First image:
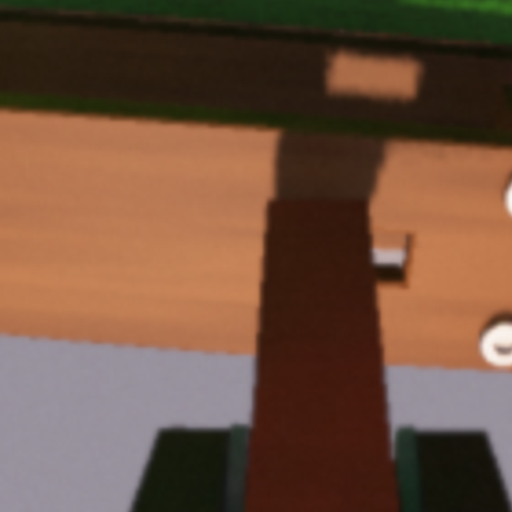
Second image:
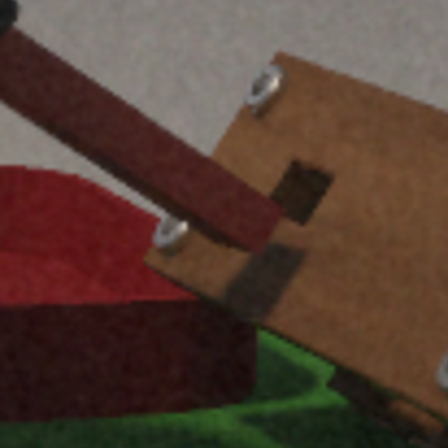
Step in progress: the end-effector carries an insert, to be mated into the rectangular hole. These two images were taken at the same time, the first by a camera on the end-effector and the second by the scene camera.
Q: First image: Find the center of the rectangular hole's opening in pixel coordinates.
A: [358, 256]
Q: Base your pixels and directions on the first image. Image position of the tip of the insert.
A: [317, 223]
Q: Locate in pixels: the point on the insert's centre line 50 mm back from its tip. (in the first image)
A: [321, 498]
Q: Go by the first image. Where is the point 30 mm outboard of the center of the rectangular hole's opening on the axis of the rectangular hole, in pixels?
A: [368, 397]
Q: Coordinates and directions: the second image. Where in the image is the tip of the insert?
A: [249, 226]
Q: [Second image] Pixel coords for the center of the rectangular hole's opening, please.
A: [296, 191]
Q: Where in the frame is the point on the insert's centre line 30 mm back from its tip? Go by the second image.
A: [54, 96]
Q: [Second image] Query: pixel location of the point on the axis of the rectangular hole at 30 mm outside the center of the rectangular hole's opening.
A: [109, 60]
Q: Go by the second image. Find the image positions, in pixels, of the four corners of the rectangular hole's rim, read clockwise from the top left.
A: [289, 157], [334, 176], [303, 225], [259, 205]
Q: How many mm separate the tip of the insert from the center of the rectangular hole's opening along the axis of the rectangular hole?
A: 5.7 mm
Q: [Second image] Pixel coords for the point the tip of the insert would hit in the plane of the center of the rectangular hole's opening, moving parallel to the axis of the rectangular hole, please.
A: [284, 250]
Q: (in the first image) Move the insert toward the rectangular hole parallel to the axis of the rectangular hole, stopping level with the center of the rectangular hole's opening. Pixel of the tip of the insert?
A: [317, 201]
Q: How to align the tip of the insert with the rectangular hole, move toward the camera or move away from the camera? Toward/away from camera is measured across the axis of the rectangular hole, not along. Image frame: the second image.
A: away
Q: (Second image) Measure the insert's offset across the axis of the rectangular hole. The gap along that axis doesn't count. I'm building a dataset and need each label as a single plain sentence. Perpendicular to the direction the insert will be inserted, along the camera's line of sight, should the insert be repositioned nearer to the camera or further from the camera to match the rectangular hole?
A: It should be repositioned further from the camera.
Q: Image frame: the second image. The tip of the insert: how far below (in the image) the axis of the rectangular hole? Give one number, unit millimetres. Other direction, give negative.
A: 6.5
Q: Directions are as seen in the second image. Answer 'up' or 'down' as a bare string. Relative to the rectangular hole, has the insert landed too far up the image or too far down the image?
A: down
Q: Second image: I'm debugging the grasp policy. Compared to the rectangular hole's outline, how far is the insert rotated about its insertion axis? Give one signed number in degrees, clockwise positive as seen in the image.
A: -4.6°
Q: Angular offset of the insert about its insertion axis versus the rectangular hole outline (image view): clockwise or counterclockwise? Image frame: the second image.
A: counterclockwise
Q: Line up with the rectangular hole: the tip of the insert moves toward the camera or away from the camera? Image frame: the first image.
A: away
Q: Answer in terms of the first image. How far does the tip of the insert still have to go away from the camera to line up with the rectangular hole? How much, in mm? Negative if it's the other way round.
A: 7.7
